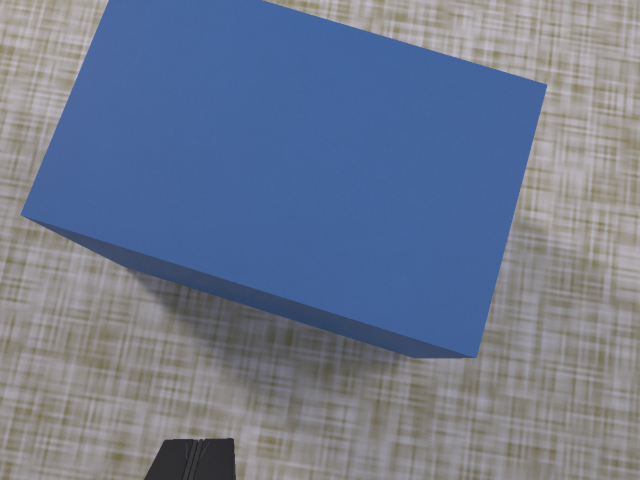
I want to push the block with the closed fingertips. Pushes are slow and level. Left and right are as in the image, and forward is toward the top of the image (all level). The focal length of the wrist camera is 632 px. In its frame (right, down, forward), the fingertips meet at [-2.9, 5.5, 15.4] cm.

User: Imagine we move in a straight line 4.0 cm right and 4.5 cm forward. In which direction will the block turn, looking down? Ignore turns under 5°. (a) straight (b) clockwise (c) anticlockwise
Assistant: c

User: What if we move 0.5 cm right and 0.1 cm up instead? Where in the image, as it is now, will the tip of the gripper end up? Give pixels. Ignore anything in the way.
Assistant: [222, 467]
